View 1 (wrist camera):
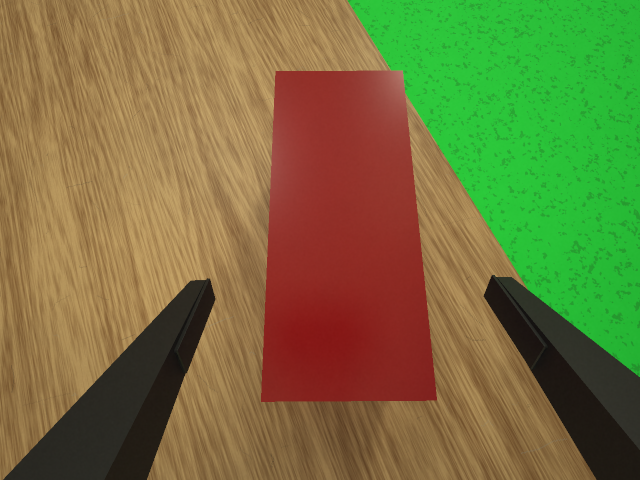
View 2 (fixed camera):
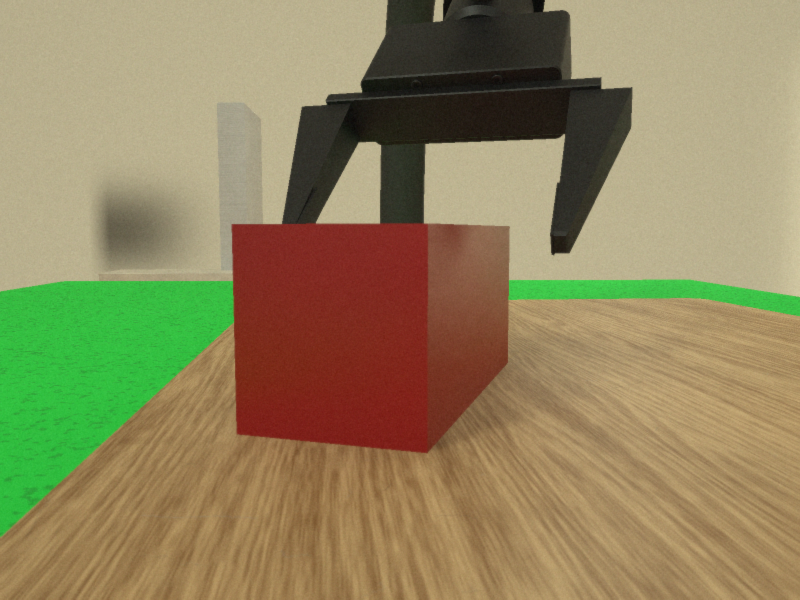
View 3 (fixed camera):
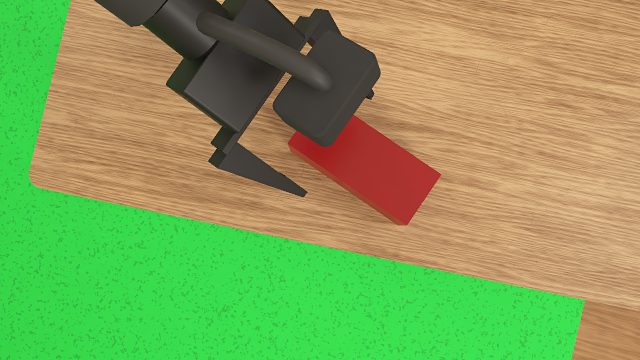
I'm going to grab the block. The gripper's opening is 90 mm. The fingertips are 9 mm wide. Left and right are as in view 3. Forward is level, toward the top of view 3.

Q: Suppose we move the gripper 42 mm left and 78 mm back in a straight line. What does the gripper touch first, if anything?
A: The block
